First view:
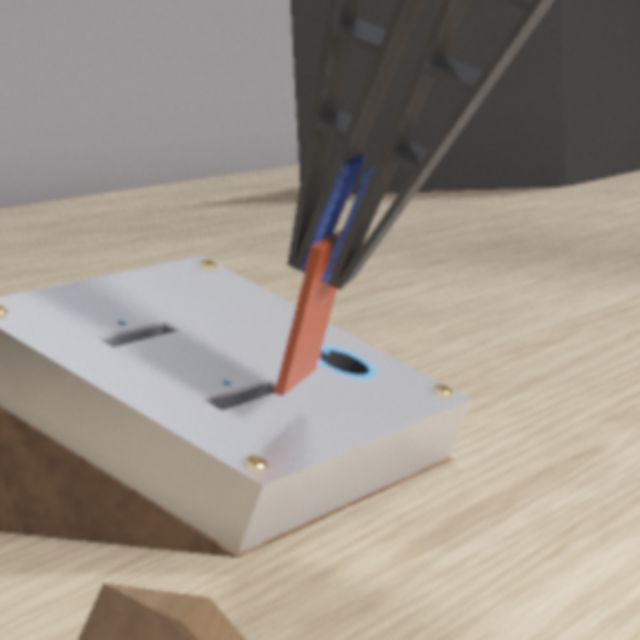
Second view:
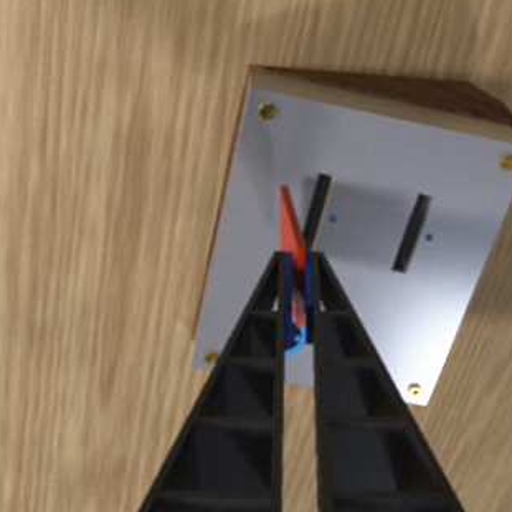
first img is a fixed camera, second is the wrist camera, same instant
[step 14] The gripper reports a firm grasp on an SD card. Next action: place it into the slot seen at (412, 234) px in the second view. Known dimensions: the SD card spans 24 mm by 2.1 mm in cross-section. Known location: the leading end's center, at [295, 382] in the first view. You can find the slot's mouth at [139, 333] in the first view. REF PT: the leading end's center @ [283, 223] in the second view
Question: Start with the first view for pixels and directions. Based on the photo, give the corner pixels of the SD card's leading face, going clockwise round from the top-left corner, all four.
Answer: [273, 394], [306, 367], [316, 370], [283, 397]
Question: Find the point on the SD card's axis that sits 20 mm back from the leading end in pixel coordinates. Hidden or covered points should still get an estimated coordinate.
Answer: [318, 292]
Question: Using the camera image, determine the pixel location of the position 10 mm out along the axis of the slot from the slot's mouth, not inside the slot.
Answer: [152, 293]
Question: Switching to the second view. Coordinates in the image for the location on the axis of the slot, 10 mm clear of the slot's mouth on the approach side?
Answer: [418, 251]
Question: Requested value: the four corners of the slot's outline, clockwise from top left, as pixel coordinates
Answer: [419, 194], [432, 197], [405, 271], [393, 269]
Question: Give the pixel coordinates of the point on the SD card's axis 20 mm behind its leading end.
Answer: [293, 261]
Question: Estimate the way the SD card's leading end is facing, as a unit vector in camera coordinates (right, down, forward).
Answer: [-0.14, -0.53, 0.83]
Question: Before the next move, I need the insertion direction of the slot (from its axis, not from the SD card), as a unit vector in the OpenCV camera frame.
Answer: [-0.04, -0.51, 0.86]
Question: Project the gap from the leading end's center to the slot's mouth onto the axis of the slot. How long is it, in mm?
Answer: 7.9 mm
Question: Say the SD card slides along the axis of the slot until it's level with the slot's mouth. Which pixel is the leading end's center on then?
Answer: [282, 210]
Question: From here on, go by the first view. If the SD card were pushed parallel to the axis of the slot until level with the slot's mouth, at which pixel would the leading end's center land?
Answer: [283, 414]
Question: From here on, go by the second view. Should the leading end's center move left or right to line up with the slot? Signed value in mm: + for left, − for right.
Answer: -35.3
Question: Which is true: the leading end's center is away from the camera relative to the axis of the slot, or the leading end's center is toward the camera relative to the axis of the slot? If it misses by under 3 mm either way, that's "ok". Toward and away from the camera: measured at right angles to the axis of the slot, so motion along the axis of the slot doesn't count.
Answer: Toward
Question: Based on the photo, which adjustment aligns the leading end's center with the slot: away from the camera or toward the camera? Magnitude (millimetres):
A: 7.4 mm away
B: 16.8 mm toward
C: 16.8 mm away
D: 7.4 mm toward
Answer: C
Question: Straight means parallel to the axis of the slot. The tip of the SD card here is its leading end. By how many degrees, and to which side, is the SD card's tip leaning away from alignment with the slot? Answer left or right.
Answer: 5 degrees, left
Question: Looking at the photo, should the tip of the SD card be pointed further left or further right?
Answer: It should be pointed further right.
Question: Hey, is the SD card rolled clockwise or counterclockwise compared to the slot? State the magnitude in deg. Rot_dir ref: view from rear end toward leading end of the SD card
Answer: 13 degrees counterclockwise
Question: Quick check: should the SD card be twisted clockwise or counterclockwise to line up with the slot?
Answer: clockwise
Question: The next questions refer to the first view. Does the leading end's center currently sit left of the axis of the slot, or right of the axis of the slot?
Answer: Right
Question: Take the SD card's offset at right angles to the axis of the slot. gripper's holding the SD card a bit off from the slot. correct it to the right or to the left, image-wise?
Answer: to the left
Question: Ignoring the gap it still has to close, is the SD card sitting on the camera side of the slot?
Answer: Yes
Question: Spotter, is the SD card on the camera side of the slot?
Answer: Yes
